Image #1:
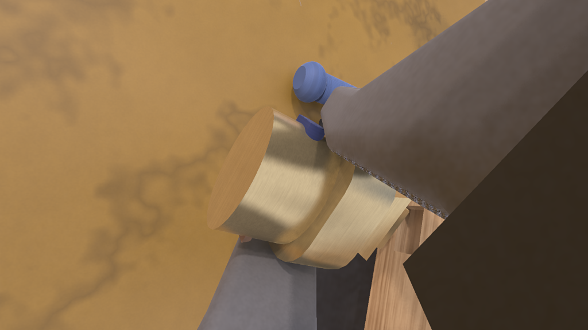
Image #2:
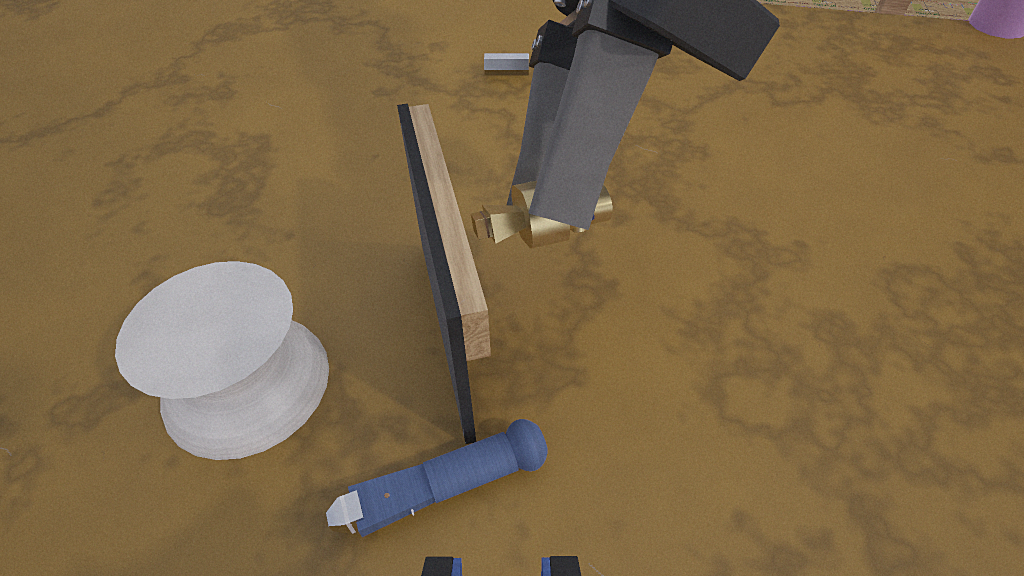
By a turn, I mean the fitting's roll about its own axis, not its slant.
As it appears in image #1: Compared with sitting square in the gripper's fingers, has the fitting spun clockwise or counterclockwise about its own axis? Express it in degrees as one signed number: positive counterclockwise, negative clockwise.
6.2
